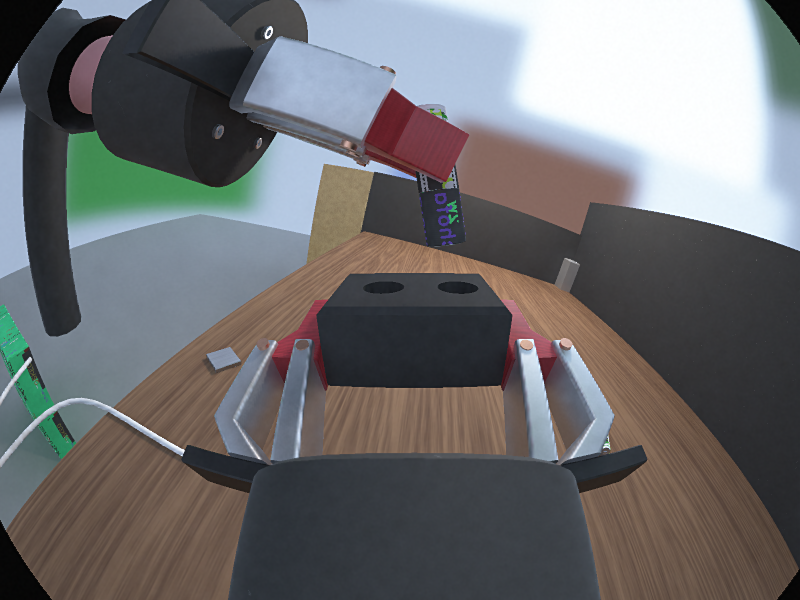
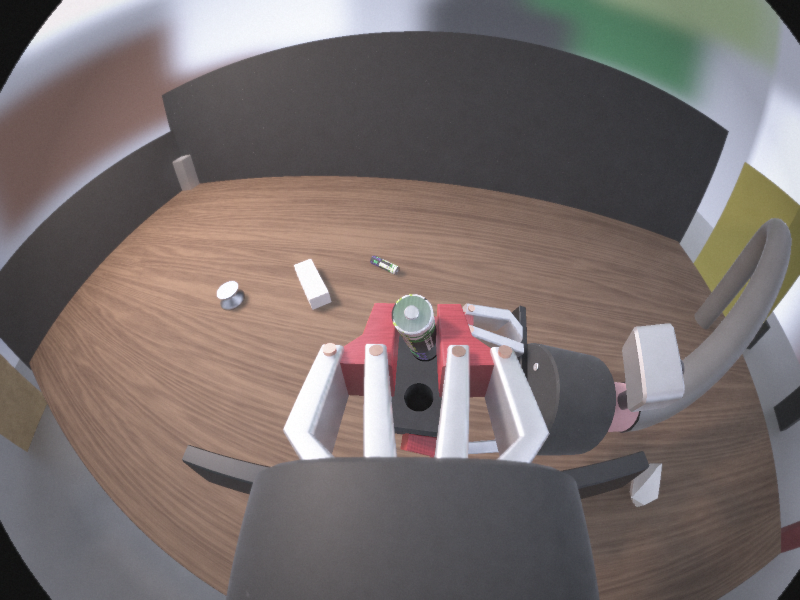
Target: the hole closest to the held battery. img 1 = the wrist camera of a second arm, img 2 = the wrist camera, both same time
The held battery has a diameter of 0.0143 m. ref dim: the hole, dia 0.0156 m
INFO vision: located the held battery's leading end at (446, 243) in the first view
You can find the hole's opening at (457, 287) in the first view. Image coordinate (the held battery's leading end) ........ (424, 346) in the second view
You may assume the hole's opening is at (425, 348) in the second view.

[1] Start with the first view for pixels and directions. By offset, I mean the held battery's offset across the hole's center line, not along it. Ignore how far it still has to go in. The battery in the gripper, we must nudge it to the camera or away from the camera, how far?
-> Away from the camera, 1 mm.
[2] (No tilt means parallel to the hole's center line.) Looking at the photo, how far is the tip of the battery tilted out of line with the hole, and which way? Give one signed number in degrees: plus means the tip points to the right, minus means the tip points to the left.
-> 9°
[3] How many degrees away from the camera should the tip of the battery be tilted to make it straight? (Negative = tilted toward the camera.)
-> 2°
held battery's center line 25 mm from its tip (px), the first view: (436, 174)
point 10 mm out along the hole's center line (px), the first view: (459, 261)
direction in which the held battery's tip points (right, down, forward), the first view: [0.15, 0.94, 0.30]
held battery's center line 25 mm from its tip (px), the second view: (419, 333)
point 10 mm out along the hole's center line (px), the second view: (425, 341)
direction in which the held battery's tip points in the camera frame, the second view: [0.12, 0.35, 0.93]
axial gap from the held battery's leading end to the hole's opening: 17 mm
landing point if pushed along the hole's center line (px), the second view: (425, 356)
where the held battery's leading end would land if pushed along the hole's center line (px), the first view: (445, 287)
